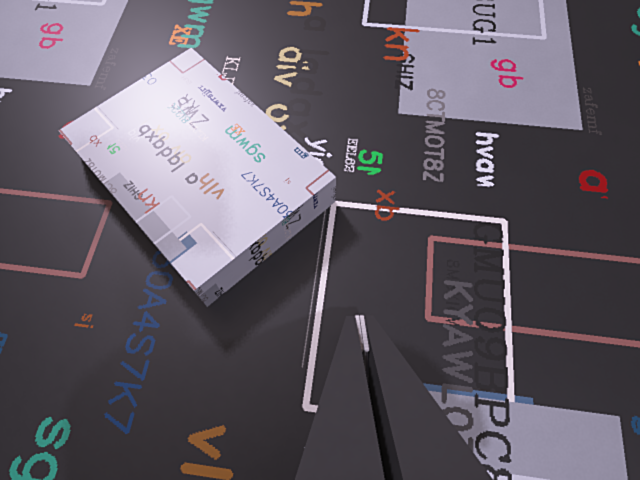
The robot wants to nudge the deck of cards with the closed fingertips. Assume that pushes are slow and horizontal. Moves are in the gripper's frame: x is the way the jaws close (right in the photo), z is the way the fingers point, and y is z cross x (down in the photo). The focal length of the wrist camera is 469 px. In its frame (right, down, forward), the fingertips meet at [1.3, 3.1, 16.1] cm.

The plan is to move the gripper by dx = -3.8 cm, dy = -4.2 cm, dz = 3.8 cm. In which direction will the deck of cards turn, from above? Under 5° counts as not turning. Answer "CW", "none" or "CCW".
CCW

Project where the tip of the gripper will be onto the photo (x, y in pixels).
[257, 189]

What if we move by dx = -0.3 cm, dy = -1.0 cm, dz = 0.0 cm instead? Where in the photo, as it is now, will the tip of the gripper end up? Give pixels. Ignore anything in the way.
[351, 302]

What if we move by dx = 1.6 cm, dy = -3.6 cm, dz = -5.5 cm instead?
[457, 302]

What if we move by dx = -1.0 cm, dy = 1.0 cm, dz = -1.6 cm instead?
[330, 382]
